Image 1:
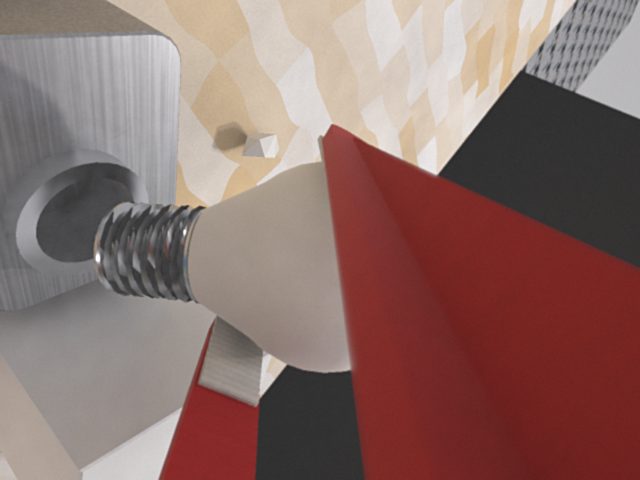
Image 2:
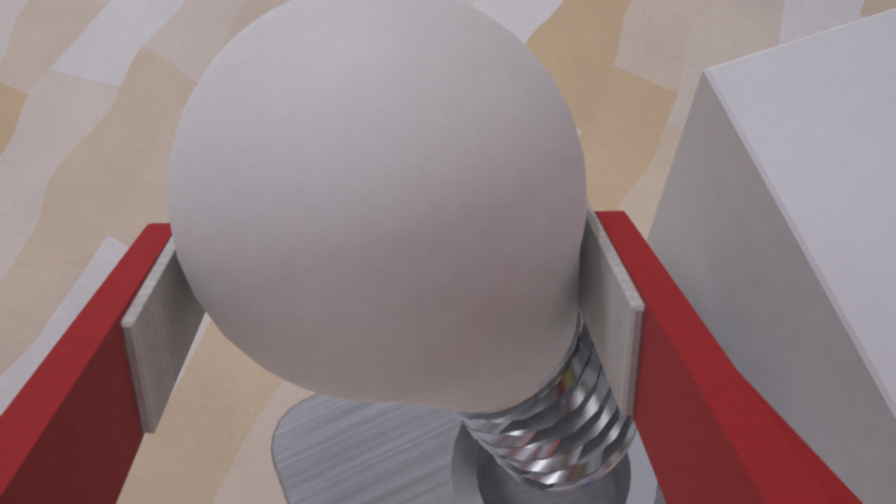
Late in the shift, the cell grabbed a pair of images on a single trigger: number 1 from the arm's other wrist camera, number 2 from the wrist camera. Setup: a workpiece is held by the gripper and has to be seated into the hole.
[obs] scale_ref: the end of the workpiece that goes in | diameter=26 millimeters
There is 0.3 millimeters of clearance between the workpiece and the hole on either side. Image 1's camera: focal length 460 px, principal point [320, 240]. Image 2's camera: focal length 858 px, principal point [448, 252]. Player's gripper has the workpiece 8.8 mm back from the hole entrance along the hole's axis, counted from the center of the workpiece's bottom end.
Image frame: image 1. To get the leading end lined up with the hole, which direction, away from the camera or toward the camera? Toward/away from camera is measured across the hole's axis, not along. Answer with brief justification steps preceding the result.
Leading end at [122, 247], hole at [89, 221]
Gap along the axis ≈ 8.8 mm
Pushed straight in, it lands at [105, 230]
Its miss has a component of 17.5 px away from the camera
Scale that way ≈ 2.77 px/mm
Offset = 17.5 / 2.77 = 6.3 mm
So: Toward

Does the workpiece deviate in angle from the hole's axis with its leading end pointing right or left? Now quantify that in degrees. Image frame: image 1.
34 degrees left

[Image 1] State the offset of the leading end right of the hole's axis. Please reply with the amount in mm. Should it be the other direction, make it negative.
1.3
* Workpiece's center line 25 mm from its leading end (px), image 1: [207, 255]
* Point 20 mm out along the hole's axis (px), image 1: [130, 262]
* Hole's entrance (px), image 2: [553, 469]
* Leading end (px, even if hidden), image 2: [570, 423]
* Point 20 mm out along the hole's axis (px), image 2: [557, 446]
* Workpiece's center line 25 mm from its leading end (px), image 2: [499, 338]
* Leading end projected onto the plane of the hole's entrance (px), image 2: [567, 434]

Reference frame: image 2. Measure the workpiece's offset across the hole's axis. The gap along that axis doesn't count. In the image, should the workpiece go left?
Yes

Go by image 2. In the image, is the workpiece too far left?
No
